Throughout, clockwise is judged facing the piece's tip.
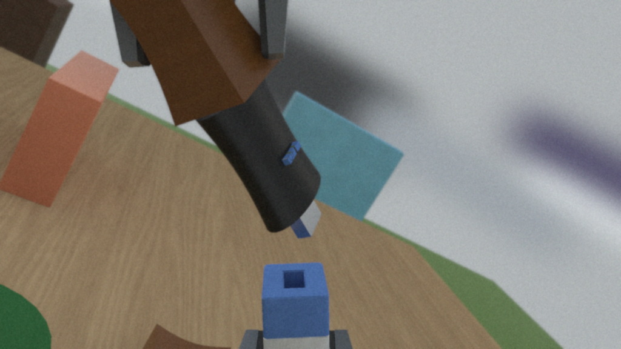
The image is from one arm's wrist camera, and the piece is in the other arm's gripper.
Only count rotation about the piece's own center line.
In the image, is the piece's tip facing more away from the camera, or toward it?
Away

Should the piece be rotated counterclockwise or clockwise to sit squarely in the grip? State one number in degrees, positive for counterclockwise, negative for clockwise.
-24
